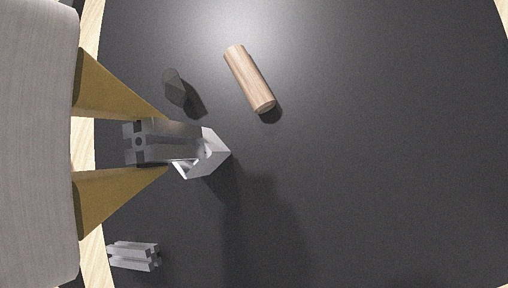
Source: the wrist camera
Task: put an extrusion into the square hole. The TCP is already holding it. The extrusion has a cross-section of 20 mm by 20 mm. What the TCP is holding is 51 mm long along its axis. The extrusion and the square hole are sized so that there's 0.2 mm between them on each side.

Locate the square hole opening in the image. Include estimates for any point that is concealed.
(186, 151)
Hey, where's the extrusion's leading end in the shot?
(189, 144)
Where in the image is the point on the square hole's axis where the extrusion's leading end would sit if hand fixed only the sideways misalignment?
(186, 151)
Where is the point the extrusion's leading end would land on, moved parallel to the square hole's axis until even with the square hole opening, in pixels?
(189, 144)
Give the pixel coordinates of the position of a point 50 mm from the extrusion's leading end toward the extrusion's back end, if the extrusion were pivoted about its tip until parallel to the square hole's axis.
(140, 141)
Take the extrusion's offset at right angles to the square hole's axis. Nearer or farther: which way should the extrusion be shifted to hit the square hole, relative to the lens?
Farther
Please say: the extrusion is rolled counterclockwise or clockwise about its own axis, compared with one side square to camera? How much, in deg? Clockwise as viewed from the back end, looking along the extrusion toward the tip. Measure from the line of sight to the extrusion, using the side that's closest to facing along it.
Counterclockwise, 11°
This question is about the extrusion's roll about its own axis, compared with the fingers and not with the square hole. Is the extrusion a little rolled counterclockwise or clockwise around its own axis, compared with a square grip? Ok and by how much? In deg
Counterclockwise, 9°
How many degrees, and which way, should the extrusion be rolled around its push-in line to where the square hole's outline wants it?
34° counterclockwise.
